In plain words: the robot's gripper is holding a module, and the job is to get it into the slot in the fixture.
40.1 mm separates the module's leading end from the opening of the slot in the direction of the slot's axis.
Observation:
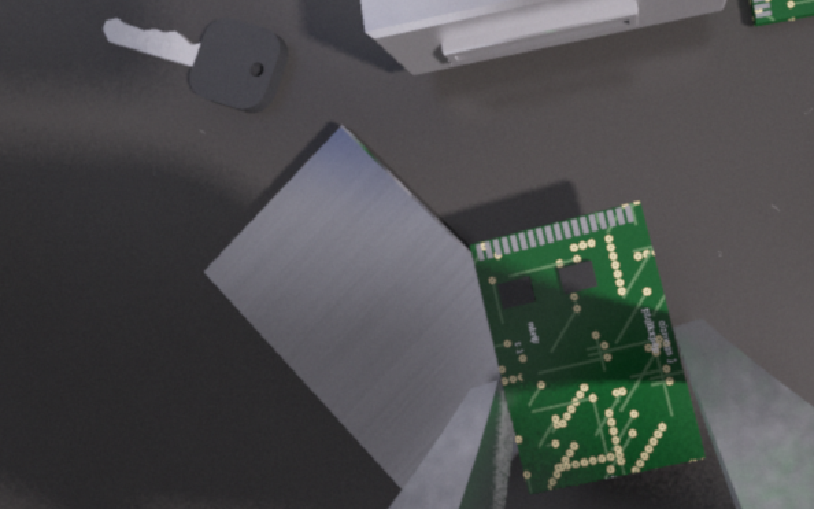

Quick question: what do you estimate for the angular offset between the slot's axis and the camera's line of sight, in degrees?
61.2 deg

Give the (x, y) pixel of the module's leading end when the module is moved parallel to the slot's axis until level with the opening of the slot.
[525, 50]

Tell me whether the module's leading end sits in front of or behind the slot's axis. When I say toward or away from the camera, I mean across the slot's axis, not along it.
behind

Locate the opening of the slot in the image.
[541, 40]

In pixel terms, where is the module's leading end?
[554, 223]

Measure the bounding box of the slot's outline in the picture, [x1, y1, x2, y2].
[454, 19, 629, 60]

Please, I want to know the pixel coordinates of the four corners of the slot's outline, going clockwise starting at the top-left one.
[454, 56], [629, 19], [629, 24], [457, 60]

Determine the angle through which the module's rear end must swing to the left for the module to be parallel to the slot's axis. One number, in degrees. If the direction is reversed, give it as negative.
4.3

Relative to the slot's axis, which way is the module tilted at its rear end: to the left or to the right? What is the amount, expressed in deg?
right, 4.3 deg

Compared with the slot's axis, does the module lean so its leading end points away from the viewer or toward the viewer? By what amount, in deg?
toward, 2.5 deg

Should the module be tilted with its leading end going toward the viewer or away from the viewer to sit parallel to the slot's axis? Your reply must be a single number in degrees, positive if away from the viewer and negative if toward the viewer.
2.5

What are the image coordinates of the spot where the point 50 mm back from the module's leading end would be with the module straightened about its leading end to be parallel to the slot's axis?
[592, 455]

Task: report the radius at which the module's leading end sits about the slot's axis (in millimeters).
5.3 mm
